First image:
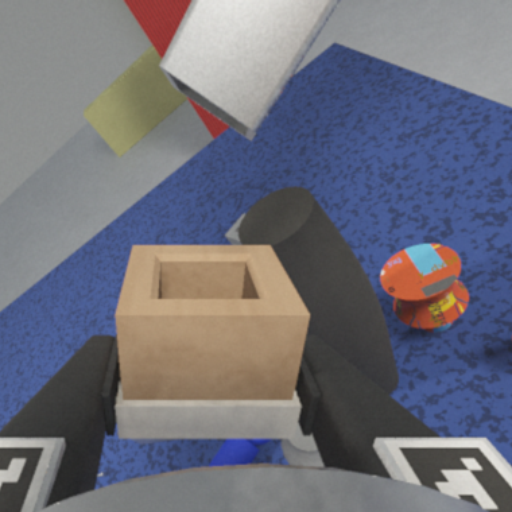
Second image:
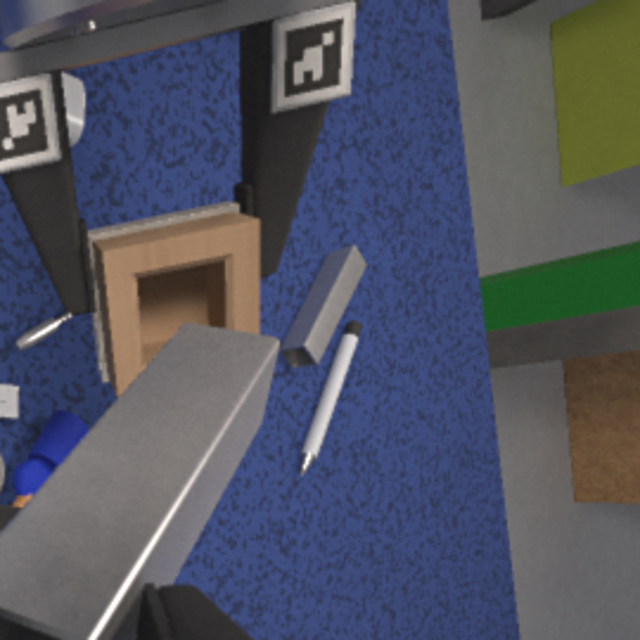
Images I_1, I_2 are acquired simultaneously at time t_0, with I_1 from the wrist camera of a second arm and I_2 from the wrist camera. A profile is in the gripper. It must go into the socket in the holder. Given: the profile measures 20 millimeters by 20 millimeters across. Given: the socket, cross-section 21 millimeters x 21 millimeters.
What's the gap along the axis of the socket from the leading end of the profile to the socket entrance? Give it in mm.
32.4 mm

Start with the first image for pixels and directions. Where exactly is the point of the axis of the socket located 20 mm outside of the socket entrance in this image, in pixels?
(210,181)

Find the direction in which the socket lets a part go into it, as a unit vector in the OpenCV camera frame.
[0.00, 0.85, 0.52]

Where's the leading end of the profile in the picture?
(210,107)

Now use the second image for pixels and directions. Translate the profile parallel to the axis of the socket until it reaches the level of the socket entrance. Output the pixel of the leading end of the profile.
(185,338)

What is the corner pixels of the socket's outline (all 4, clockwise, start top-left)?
(137,278), (226,260), (228,350), (144,366)

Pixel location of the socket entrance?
(184,315)

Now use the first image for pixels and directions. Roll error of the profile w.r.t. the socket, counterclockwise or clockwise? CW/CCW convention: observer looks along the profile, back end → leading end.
Clockwise

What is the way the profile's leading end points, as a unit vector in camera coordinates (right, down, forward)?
[-0.52, 0.77, 0.37]

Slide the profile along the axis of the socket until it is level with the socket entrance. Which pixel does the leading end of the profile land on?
(204,264)

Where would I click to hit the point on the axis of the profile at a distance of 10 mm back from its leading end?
(241,54)

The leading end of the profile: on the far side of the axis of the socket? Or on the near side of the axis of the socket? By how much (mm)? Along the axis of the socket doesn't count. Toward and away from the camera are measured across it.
5.7 mm to the far side

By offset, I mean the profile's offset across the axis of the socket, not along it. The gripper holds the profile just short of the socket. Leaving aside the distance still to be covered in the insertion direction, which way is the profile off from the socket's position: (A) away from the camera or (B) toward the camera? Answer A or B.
A

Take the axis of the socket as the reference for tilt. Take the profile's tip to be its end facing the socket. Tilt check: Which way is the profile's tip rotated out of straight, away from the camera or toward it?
The tip is rotated 9° toward the camera.

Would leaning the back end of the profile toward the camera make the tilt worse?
No

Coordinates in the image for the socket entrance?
(206,274)

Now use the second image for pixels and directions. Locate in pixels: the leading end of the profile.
(221,376)

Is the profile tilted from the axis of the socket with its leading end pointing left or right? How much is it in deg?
30 degrees right
